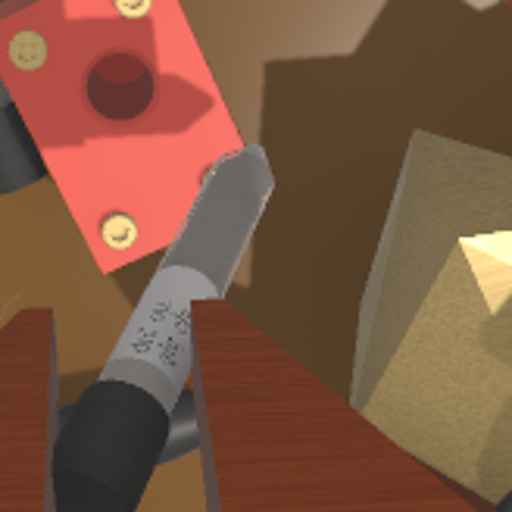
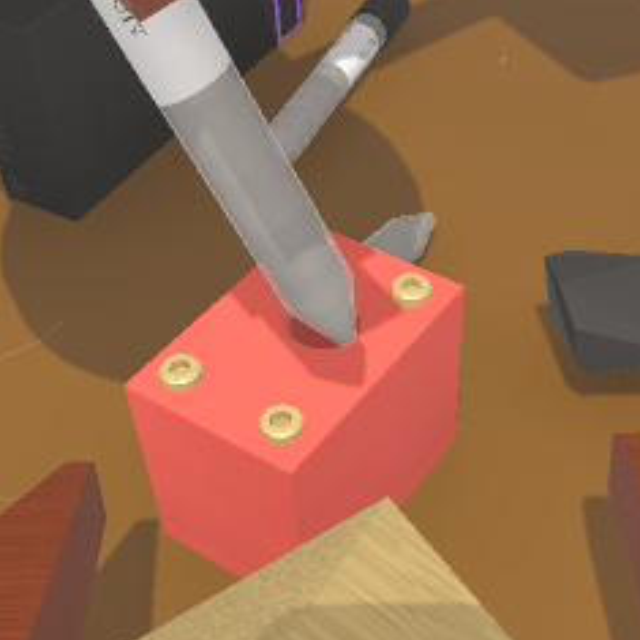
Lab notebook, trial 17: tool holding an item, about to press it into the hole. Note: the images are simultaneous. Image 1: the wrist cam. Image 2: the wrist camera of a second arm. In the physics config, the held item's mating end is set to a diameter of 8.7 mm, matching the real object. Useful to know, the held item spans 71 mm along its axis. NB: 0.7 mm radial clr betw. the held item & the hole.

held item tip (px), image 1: [256, 150]
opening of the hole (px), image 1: [120, 88]
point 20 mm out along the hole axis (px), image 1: [120, 116]
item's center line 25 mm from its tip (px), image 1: [207, 249]
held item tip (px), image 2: [348, 340]
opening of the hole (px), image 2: [323, 319]
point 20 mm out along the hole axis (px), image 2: [315, 202]
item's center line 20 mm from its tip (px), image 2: [266, 203]
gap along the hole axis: 14.4 mm
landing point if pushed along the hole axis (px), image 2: [352, 421]
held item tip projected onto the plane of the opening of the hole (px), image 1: [246, 128]
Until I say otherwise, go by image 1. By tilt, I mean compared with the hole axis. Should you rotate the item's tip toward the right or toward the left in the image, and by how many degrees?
Toward the left, 19°
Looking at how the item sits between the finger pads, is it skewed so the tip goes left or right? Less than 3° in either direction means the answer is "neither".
right
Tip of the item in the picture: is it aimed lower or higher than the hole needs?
higher
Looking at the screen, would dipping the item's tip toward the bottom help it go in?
Yes
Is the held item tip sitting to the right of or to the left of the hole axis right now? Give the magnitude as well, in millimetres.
19.0 mm right
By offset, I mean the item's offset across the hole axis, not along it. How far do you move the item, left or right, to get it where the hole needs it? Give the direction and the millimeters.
19.0 mm left
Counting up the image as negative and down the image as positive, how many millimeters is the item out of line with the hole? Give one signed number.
+6.0 mm
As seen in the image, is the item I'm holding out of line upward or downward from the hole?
downward
